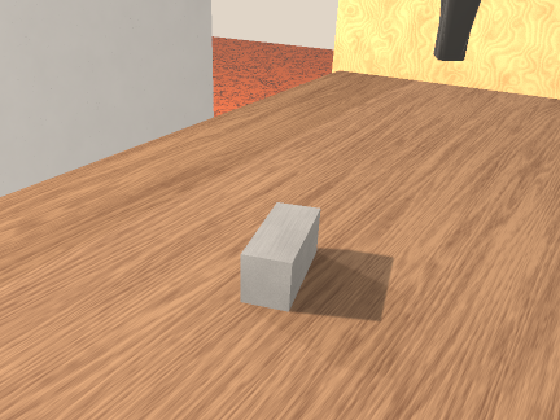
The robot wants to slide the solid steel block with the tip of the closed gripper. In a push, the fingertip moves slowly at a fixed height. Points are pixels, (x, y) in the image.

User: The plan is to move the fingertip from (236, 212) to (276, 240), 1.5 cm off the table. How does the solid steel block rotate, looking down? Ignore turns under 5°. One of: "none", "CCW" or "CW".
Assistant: CW
